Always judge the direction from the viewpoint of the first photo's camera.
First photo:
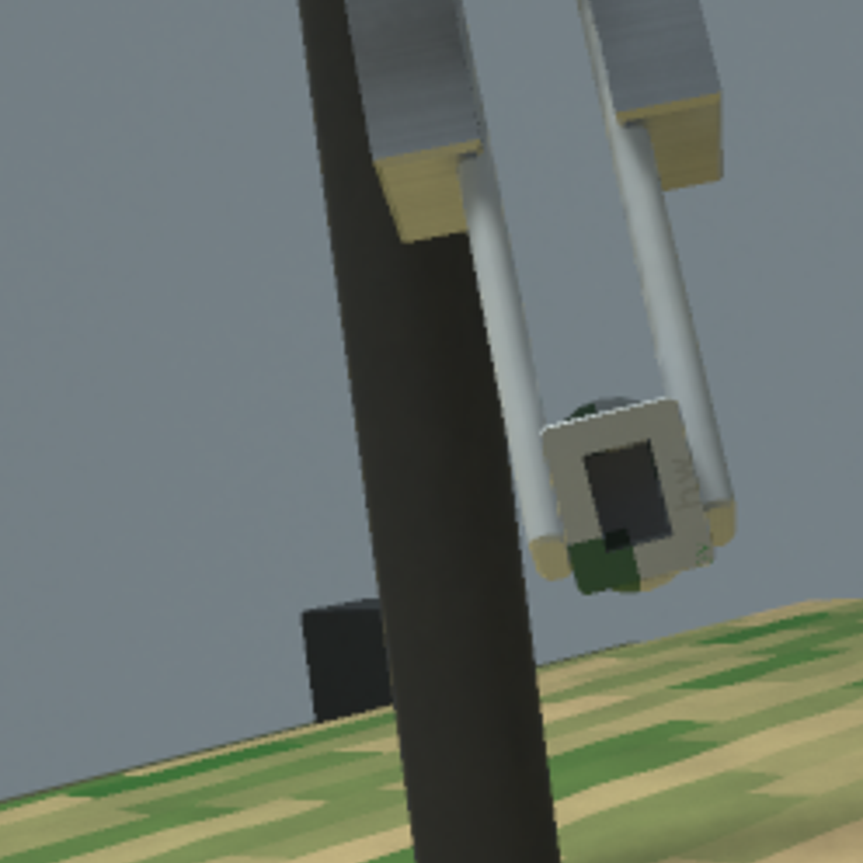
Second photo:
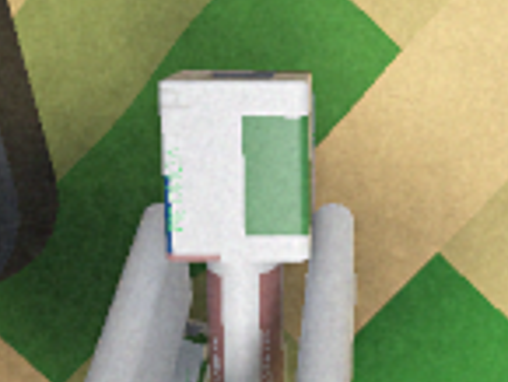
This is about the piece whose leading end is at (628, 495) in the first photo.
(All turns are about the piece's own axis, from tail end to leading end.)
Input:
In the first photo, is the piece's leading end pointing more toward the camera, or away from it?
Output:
Toward
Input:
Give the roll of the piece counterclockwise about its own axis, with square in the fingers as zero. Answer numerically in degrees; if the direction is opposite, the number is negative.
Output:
2
